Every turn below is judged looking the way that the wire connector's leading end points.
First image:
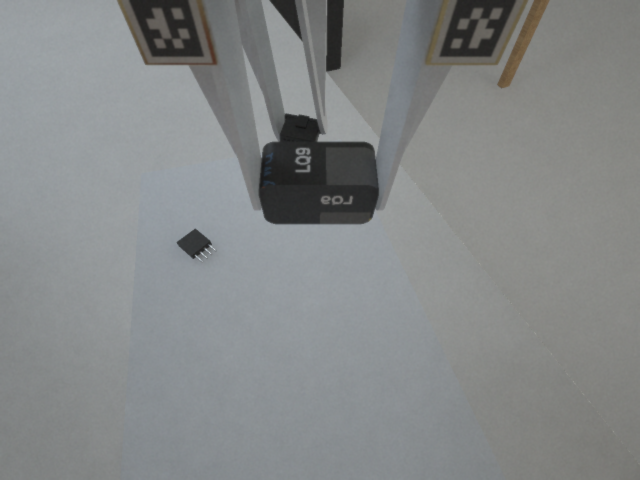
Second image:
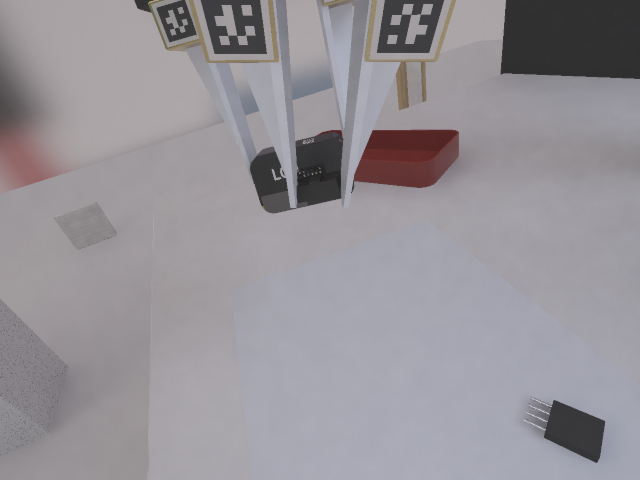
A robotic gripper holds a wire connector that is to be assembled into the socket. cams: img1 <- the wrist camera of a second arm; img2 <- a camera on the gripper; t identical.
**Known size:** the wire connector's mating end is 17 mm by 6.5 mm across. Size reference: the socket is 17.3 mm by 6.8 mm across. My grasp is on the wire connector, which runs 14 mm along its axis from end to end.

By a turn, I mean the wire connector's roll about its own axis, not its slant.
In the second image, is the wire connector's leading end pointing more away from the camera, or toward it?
Away

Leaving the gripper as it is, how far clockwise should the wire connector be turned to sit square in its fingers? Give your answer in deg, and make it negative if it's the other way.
16
